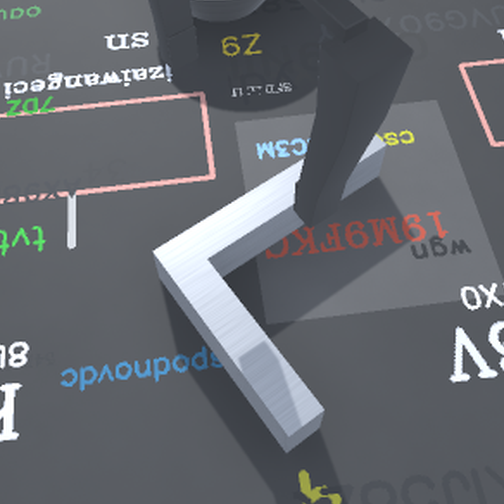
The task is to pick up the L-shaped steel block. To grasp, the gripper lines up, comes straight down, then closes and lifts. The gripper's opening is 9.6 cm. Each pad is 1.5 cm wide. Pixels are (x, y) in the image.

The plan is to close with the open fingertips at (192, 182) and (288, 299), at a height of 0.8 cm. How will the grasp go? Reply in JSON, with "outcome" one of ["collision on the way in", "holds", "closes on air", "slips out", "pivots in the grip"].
{"outcome": "holds"}
